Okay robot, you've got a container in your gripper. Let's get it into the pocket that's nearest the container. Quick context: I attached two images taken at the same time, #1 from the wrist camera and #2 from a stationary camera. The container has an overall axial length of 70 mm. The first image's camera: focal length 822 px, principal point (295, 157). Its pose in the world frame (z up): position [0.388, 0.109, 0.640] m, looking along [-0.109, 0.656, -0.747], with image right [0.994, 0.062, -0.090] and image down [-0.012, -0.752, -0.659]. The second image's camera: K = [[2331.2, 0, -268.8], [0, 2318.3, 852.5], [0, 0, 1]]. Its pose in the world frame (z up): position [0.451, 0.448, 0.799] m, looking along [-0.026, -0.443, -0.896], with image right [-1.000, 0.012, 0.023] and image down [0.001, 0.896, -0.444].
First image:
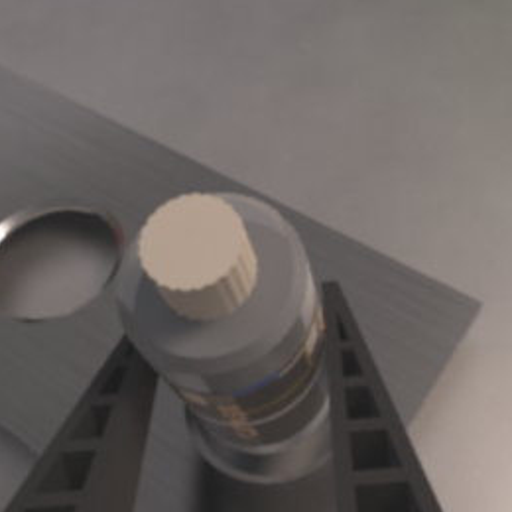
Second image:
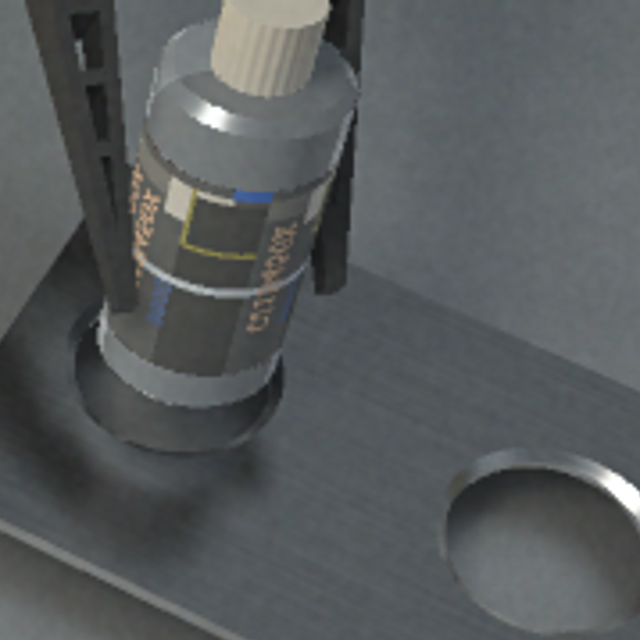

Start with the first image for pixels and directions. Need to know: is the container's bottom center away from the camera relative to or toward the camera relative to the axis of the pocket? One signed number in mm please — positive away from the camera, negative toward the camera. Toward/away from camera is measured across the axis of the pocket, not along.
1.0
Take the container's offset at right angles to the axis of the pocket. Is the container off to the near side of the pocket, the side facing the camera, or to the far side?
far
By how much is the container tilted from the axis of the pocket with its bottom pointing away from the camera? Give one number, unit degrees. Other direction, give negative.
8.9
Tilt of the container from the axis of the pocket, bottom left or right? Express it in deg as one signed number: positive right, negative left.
4.2
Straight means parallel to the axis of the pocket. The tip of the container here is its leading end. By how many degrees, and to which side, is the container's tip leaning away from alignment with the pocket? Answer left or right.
4.2 degrees, right
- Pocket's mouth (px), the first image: (271, 394)
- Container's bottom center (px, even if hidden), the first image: (264, 381)
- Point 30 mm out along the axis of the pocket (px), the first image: (253, 325)
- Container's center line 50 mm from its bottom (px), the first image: (219, 293)
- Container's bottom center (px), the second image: (185, 353)
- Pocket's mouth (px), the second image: (174, 366)
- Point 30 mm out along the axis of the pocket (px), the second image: (209, 252)
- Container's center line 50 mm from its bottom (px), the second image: (248, 112)
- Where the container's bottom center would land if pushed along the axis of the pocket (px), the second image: (179, 369)
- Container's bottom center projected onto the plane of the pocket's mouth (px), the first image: (267, 390)
